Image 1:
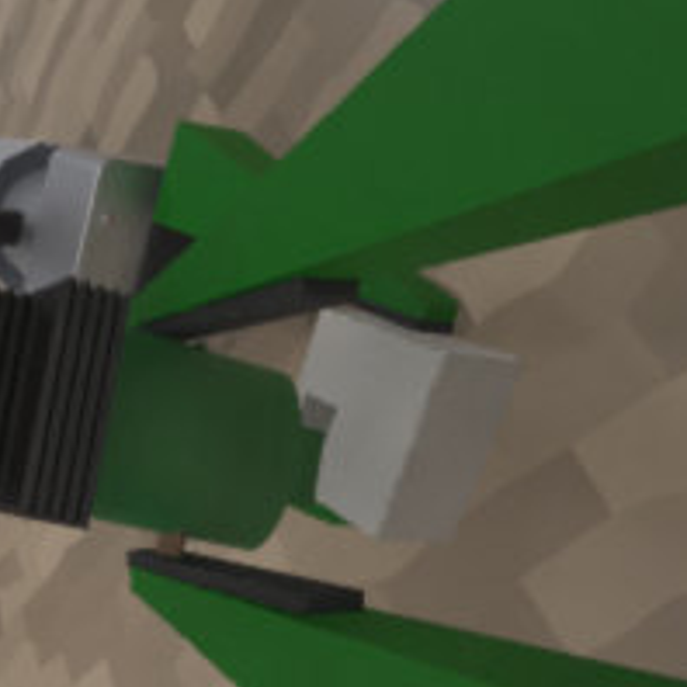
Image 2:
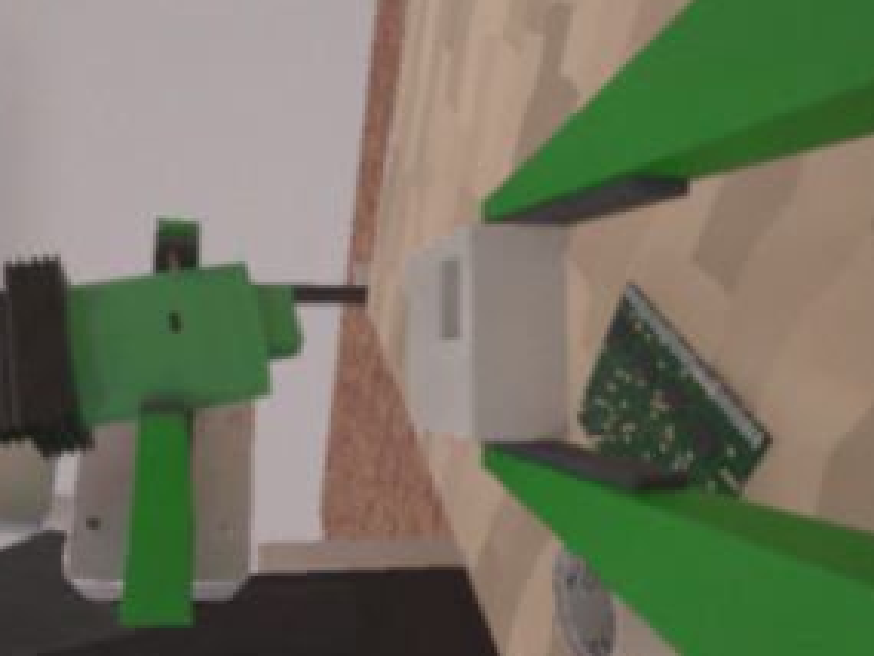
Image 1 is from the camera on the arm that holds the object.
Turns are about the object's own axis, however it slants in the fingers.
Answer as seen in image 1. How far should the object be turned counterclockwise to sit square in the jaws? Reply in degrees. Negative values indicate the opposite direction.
0
